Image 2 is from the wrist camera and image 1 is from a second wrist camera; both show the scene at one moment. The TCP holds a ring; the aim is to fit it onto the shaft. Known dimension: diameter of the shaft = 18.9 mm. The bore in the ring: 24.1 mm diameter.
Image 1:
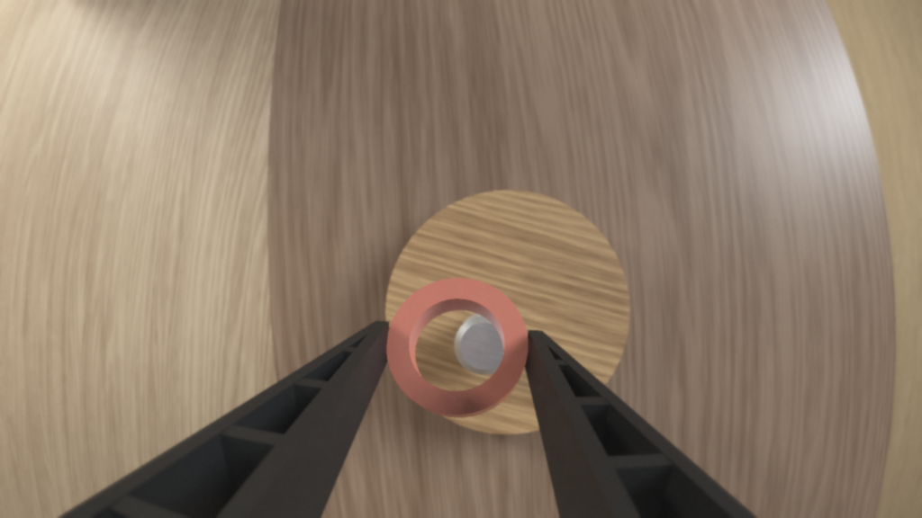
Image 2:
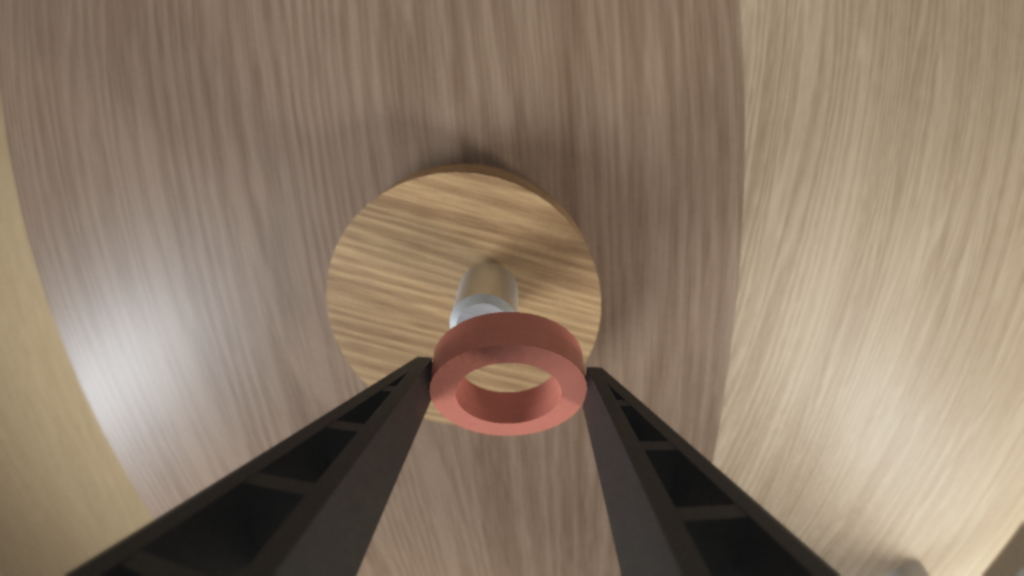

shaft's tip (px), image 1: (484, 346)
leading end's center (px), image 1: (459, 352)
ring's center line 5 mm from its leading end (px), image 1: (457, 347)
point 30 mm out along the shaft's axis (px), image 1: (485, 360)
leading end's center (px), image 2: (507, 363)
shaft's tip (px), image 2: (483, 328)
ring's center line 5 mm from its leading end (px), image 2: (508, 379)
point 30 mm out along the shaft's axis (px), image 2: (474, 390)
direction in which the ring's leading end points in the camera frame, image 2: [-0.02, -0.68, 0.74]
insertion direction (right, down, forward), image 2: [0.01, -0.38, 0.93]
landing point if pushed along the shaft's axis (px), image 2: (509, 329)
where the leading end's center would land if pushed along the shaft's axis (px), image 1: (461, 345)
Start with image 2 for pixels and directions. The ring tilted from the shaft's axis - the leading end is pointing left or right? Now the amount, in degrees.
left, 3°
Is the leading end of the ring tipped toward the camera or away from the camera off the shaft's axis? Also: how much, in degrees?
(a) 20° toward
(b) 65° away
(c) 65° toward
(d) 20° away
a
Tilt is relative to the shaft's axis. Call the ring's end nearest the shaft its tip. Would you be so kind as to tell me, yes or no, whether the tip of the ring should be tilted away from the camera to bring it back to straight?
Yes
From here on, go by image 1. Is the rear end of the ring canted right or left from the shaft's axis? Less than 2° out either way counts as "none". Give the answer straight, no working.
none
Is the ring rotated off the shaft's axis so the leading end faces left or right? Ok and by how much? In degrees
right, 1°
